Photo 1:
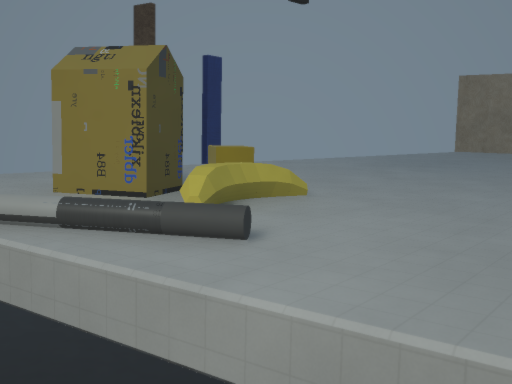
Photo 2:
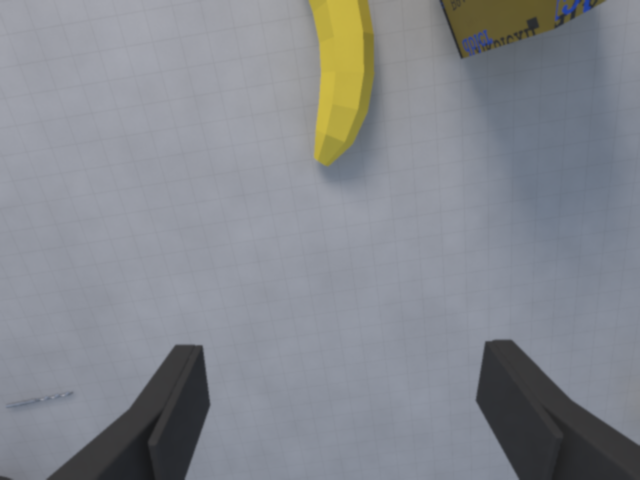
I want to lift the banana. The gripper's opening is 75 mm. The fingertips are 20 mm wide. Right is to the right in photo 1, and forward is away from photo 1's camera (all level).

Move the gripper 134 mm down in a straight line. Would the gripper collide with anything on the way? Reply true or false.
false
